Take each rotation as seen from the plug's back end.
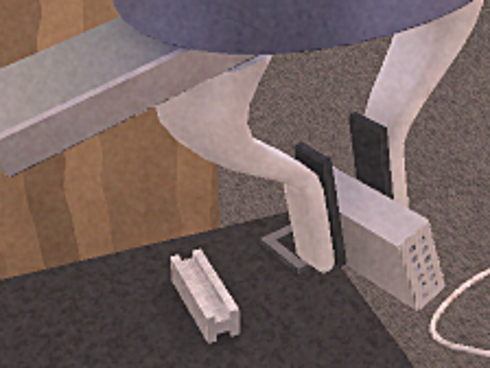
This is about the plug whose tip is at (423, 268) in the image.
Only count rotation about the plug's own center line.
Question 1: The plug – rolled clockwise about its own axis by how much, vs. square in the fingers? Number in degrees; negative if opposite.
+11
